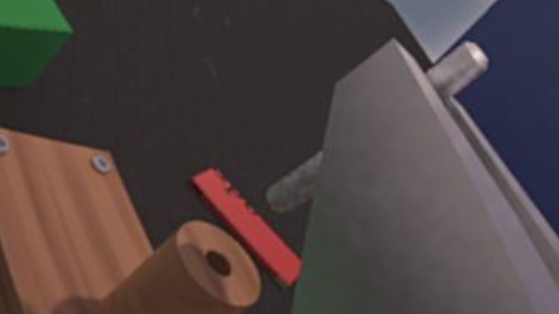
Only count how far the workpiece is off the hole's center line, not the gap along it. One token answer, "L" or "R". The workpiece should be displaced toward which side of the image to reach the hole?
R
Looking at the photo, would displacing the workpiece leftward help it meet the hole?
No
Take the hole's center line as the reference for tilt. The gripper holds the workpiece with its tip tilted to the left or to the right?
The tip is tilted to the left.
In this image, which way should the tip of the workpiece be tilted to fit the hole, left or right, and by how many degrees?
Right, 7 degrees
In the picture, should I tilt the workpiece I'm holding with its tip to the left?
No
